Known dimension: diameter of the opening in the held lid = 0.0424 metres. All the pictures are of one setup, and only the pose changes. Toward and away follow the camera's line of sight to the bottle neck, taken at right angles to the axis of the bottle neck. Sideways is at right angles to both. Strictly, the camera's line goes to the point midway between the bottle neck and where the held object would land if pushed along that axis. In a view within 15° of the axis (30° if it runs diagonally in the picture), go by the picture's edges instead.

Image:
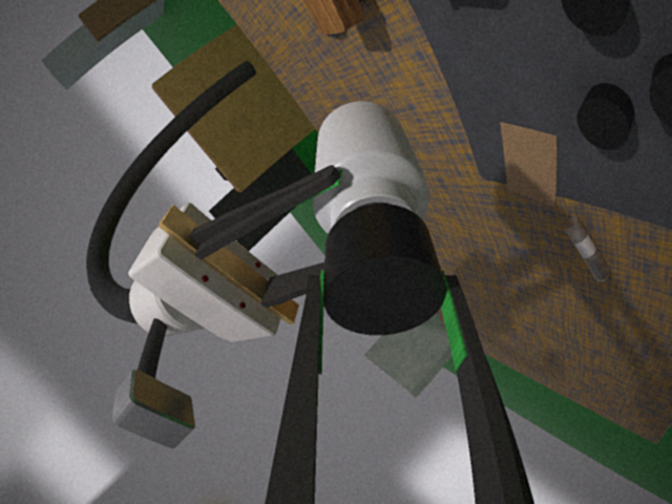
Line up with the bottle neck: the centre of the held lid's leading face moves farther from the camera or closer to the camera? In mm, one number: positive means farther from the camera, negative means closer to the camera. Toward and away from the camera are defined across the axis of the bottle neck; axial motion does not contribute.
0.0
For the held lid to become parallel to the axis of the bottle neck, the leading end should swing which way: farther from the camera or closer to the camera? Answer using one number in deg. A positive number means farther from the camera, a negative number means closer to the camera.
0
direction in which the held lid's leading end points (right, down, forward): [0.02, -0.67, 0.74]
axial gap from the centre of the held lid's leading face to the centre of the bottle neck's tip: 10.1 mm

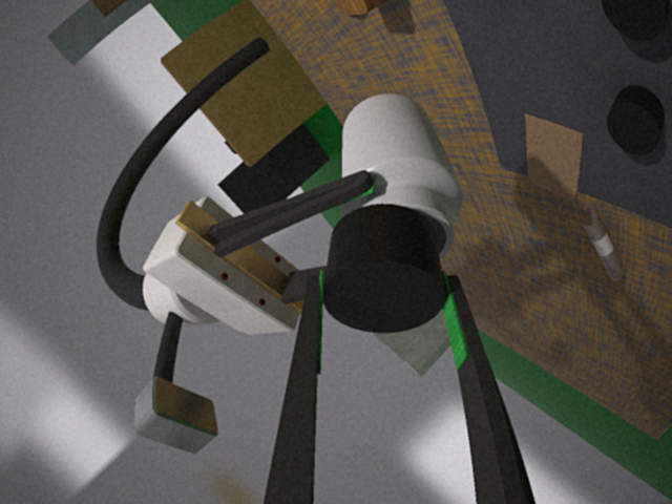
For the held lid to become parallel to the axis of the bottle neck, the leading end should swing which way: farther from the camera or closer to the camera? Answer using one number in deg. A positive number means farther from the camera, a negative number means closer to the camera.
-1
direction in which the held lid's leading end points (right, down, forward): [0.11, -0.72, 0.68]
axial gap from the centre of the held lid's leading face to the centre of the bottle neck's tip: 1.6 mm

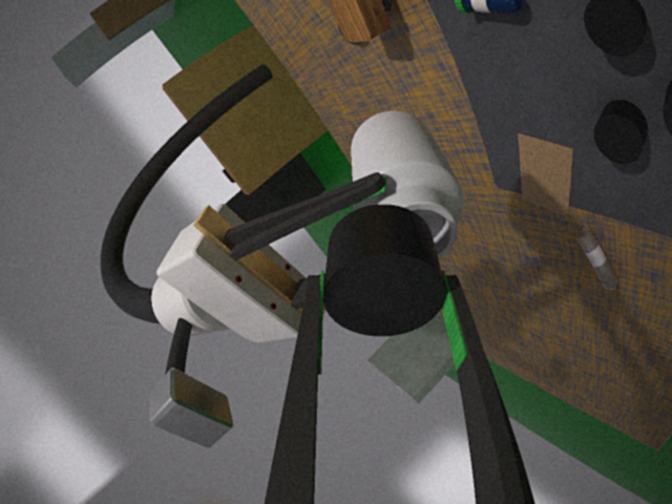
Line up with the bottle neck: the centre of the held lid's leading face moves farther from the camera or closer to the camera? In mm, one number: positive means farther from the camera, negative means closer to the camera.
+10.3
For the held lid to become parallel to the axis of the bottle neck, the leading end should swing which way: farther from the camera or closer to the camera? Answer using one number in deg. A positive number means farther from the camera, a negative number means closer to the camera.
-2
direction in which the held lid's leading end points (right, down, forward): [0.08, -0.65, 0.76]
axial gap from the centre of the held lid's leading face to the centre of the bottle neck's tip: 14.1 mm

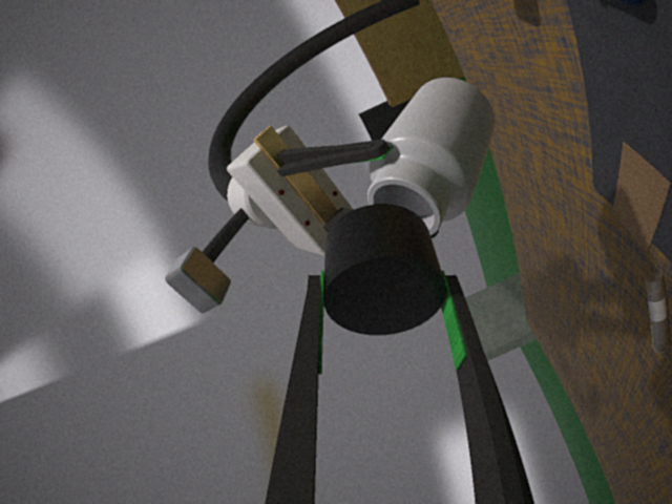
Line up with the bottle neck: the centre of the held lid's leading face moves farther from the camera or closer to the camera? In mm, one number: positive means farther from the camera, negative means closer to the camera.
+8.3
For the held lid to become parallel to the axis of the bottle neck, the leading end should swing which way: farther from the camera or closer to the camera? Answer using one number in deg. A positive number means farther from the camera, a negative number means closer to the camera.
-22
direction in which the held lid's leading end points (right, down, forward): [0.02, -0.67, 0.74]
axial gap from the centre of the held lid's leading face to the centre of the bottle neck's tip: 32.1 mm

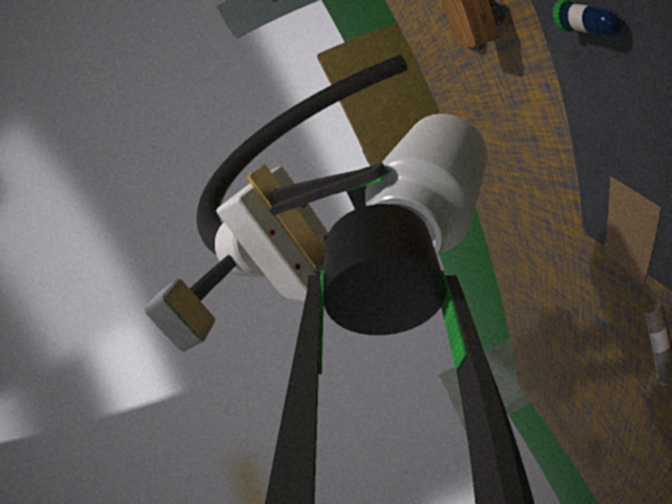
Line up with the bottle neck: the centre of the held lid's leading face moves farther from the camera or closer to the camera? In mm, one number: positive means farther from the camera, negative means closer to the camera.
+4.3
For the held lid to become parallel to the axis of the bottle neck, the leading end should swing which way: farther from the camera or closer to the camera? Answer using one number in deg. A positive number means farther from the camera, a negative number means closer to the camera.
-10
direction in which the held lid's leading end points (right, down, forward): [0.02, -0.67, 0.74]
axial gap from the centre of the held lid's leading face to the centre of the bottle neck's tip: 20.9 mm

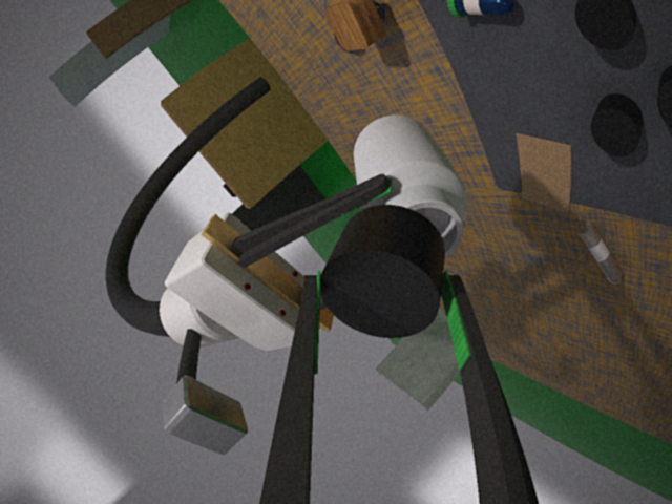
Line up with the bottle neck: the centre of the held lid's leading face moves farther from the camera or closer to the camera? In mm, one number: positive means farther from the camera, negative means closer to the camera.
+11.3
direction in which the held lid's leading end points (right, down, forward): [0.33, -0.61, 0.72]
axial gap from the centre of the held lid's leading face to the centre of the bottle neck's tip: 16.8 mm
